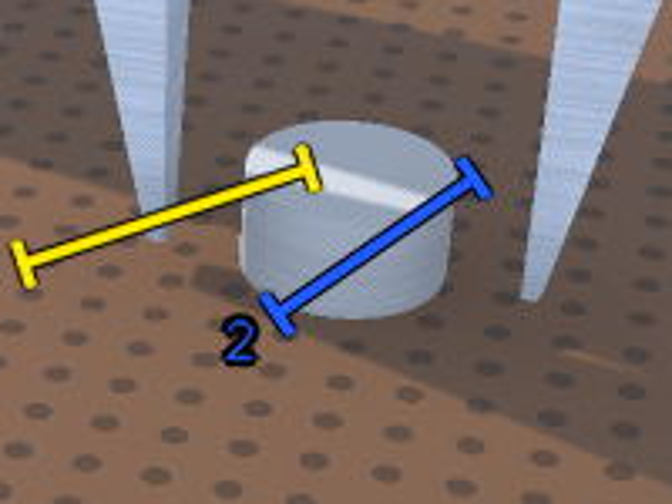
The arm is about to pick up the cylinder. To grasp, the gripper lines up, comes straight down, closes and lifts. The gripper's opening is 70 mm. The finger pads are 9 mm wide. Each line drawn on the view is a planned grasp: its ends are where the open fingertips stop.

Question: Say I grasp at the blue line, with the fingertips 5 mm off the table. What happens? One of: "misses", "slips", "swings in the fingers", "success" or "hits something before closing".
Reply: success
